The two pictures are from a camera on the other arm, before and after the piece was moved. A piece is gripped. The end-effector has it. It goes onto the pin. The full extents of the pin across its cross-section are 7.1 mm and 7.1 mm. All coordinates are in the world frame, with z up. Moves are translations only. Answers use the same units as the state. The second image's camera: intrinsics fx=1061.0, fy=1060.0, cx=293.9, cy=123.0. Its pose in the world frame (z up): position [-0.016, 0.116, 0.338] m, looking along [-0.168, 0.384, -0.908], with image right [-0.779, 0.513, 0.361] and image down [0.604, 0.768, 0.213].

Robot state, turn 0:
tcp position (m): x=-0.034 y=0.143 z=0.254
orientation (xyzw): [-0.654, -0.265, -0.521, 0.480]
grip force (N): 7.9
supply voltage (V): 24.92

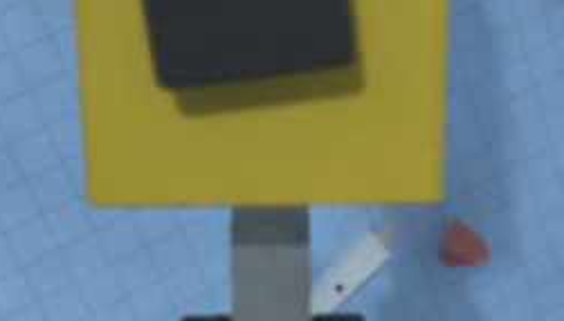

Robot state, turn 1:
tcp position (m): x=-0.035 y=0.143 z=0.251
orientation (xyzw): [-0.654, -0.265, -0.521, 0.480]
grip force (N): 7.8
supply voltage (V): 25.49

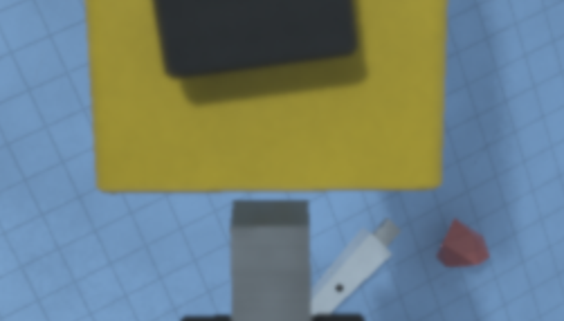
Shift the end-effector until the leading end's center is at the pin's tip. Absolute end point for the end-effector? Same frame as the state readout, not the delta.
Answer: x=-0.031 y=0.149 z=0.251
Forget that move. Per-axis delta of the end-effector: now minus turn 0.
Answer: x=-0.001 y=0.000 z=-0.003
